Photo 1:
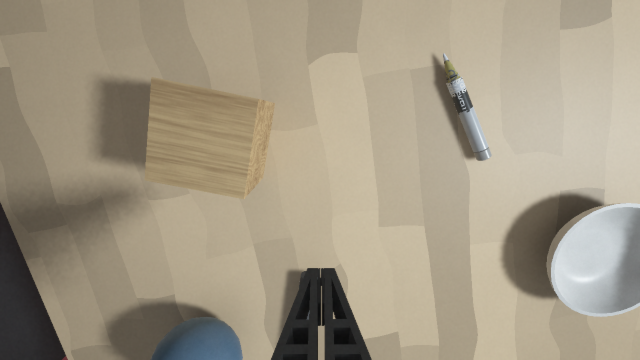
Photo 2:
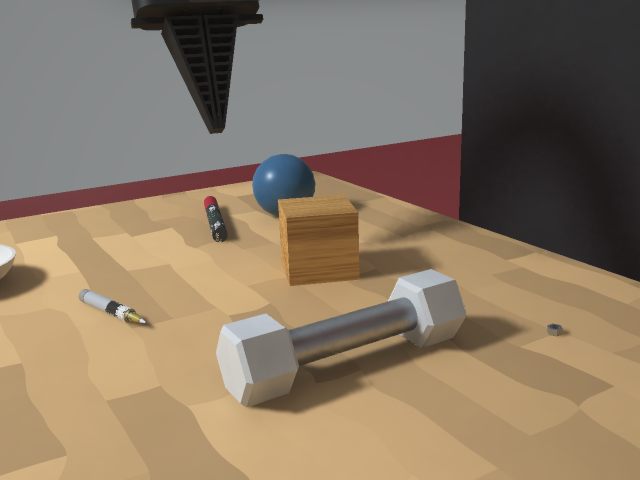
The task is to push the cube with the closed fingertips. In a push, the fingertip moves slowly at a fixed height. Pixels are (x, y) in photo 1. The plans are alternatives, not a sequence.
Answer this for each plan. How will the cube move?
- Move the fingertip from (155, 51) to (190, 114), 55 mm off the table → It slides, and turns counterclockwise by about 10° (seen from above).
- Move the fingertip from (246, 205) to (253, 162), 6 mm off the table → It slides, and turns counterclockwise by about 20° (seen from above).
